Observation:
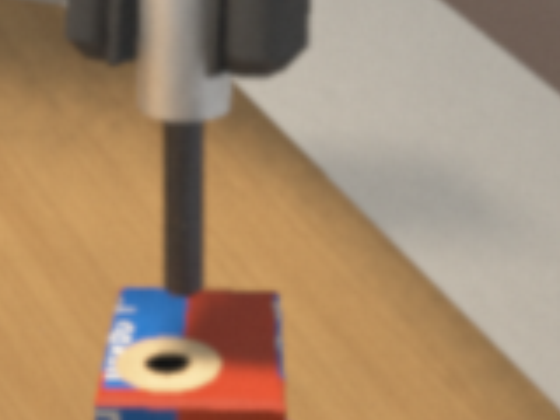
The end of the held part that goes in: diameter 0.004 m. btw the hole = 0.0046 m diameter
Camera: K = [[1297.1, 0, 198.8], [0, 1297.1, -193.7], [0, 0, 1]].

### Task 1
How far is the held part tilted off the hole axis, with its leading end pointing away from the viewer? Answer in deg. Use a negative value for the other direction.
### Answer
0.0
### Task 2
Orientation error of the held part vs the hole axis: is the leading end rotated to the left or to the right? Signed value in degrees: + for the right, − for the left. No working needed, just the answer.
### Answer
0.0
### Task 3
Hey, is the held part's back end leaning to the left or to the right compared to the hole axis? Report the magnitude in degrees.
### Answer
0.0°
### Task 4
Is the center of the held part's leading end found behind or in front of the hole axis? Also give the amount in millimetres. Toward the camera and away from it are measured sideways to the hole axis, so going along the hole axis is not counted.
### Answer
Behind, 1.8 mm
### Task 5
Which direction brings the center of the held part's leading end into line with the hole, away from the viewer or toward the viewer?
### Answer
Toward
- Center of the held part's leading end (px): (183, 291)
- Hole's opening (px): (167, 363)
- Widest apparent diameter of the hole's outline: 48 px
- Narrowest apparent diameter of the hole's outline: 24 px
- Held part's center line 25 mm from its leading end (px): (184, 33)
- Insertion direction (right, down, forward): [-0.01, 1.00, 0.07]
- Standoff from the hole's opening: 6.2 mm
